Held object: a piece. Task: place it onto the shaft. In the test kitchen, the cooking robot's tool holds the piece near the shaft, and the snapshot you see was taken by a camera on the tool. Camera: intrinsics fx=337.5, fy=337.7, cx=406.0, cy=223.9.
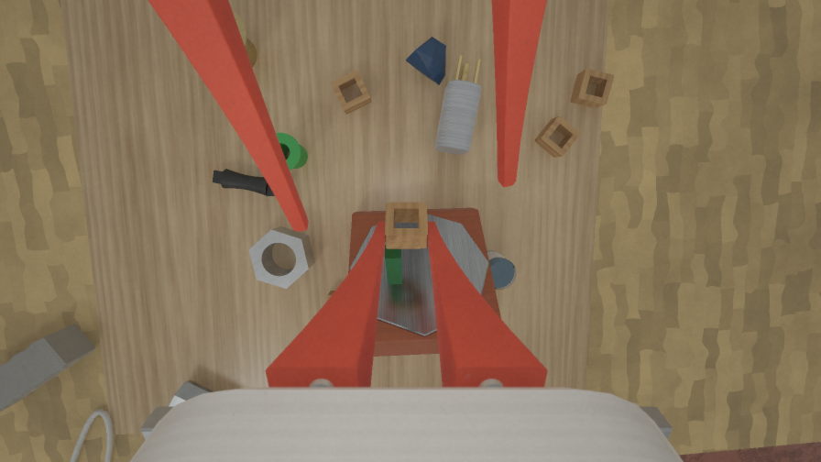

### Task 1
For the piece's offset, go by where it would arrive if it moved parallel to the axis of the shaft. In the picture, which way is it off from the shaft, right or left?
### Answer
right
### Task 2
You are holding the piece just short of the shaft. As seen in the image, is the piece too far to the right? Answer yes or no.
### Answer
Yes
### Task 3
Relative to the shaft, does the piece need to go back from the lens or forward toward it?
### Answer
Forward toward the lens, 7.1 mm.
